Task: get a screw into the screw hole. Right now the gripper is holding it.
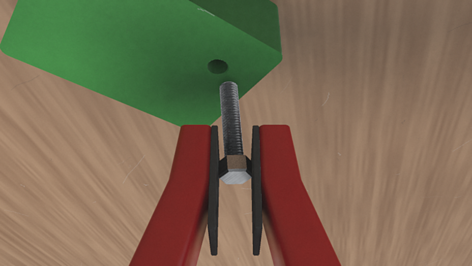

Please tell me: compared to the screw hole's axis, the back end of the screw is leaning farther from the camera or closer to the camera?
farther

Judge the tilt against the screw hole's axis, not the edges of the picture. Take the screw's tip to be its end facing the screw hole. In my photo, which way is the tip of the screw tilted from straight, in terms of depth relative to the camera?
Toward the camera

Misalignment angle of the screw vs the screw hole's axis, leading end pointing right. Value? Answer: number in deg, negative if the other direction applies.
-4

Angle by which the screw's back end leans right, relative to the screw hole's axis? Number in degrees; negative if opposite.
4

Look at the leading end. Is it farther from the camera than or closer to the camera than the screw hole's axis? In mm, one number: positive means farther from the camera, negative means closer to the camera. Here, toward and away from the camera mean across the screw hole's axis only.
6.7
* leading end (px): x=228, y=86
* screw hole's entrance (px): x=217, y=67
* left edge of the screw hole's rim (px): x=207, y=67
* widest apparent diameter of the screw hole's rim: 21 px
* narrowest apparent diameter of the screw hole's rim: 15 px
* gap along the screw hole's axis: 1.8 mm
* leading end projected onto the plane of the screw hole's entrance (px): x=228, y=82
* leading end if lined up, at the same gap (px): x=217, y=71
